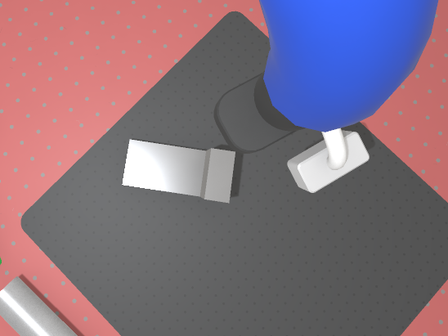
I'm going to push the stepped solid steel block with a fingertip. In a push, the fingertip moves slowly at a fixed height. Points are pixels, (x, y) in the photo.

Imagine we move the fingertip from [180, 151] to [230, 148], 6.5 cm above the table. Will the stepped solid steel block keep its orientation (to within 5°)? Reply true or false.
false
